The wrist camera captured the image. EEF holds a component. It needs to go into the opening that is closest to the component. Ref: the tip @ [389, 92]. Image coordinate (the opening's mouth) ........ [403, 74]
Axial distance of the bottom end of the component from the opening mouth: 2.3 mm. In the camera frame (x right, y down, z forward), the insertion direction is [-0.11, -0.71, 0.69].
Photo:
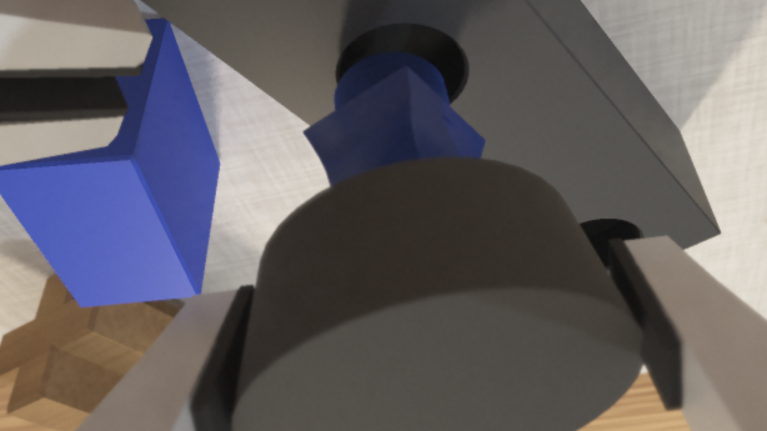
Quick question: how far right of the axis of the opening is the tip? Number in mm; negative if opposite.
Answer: -2.4

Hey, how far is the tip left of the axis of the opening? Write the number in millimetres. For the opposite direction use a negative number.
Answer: +2.4

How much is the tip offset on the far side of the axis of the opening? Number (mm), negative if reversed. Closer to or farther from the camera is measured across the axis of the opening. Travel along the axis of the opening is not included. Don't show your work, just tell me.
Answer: +1.6

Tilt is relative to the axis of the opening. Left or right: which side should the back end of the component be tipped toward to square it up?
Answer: Left

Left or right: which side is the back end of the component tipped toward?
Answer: Right

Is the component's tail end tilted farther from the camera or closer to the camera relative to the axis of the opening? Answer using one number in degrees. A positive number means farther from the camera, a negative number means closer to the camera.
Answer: -0.7
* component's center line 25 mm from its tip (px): [411, 209]
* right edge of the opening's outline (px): [465, 71]
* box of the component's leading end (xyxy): [336, 52, 441, 128]
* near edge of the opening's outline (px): [400, 26]
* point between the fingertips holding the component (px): [435, 288]
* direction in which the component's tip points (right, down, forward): [-0.20, -0.70, 0.69]
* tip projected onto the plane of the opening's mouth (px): [389, 82]
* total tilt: 5.2°
